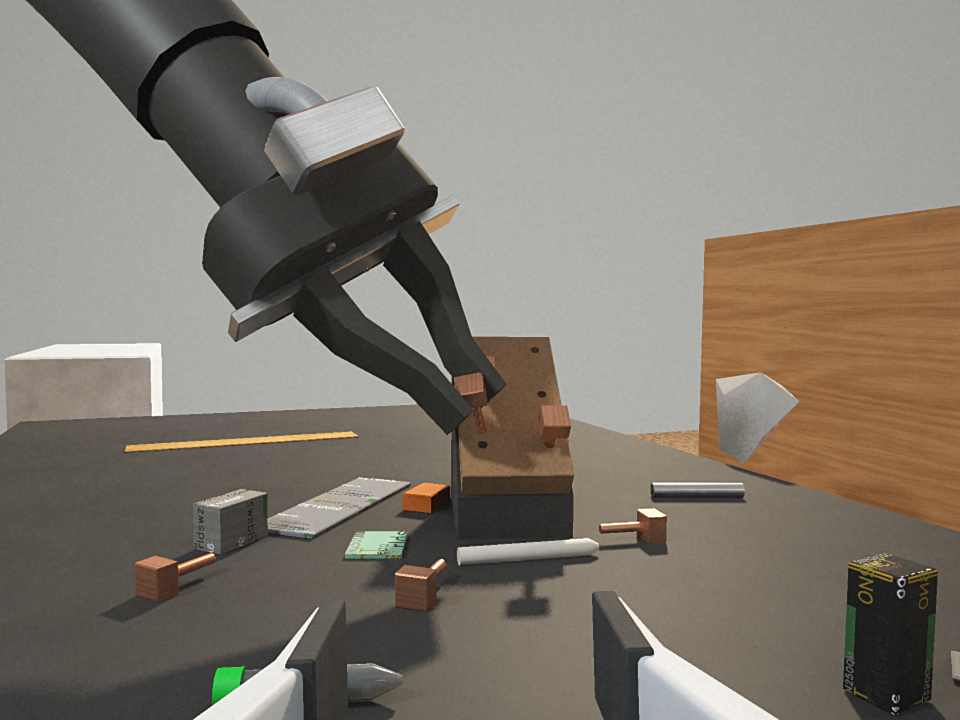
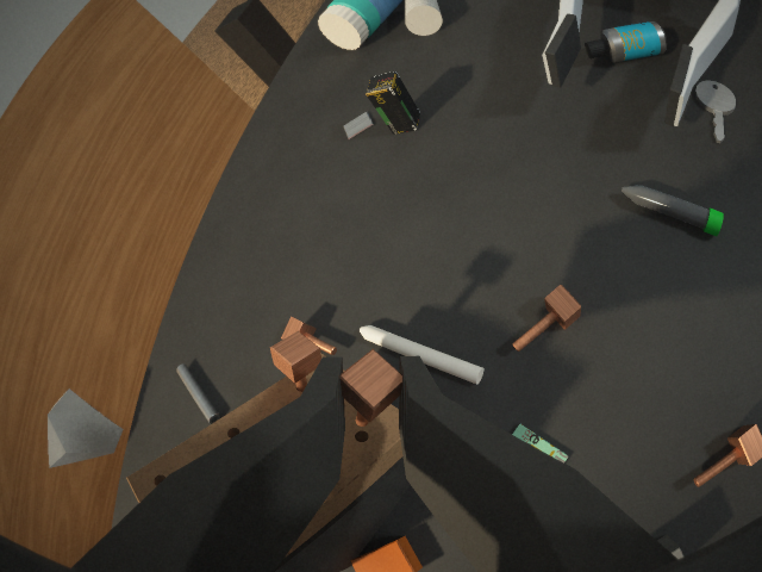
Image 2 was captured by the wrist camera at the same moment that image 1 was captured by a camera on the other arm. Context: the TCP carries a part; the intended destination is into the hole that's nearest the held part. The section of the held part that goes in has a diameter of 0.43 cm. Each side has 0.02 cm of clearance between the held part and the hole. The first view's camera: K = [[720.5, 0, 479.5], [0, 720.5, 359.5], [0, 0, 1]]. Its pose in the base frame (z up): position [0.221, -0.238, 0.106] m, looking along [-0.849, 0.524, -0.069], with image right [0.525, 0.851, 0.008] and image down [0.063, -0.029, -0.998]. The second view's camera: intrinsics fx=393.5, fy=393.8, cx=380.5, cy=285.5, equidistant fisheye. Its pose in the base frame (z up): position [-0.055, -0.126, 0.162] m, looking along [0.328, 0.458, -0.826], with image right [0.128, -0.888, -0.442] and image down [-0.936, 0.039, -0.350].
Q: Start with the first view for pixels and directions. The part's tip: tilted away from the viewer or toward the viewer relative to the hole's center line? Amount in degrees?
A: Toward, 3°
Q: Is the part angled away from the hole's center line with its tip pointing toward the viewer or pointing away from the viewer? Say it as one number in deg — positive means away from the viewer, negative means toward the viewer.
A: -3
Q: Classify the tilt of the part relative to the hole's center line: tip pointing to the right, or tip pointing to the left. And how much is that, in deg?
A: Right, 16°
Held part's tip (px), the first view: (482, 431)
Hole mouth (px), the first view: (482, 444)
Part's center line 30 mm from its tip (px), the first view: (468, 383)
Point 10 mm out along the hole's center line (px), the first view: (484, 431)
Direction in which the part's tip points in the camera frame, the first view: [0.21, 0.74, 0.63]
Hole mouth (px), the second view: (361, 436)
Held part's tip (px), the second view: (362, 420)
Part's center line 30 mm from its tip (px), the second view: (373, 377)
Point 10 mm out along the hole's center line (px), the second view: (360, 419)
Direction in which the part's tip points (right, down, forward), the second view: [-0.13, 0.65, 0.75]
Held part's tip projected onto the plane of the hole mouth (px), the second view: (362, 437)
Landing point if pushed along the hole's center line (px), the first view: (481, 444)
